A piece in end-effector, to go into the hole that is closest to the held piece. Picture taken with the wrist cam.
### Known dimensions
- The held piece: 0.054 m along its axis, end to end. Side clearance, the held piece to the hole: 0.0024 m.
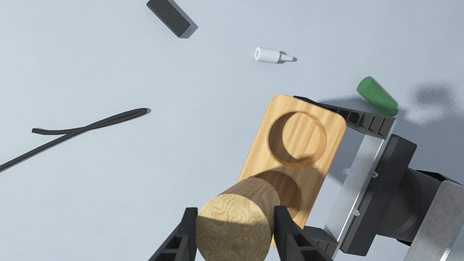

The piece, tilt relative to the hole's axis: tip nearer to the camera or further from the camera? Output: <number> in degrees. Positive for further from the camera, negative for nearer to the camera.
6.7
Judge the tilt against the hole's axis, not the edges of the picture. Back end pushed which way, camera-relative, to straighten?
Away from the camera.
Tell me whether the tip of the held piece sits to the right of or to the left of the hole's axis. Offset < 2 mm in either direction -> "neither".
left
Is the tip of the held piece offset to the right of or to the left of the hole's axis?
left
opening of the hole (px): (273, 199)
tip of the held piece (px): (254, 203)
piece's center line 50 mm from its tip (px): (233, 230)
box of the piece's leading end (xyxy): [229, 177, 280, 229]
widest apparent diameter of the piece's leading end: 53 px
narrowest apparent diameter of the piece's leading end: 49 px
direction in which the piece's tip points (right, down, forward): [0.25, 0.05, 0.97]
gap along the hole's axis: 8.7 mm
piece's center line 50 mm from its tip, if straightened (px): (250, 246)
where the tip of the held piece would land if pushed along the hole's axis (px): (254, 198)
